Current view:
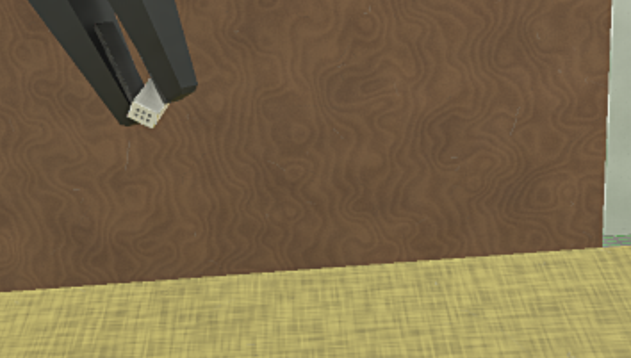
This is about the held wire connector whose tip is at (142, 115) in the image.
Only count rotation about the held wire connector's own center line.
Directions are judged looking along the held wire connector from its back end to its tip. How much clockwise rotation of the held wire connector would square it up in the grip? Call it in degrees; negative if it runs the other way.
-31
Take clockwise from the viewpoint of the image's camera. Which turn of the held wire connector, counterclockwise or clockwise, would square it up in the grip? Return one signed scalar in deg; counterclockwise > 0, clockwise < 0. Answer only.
-31
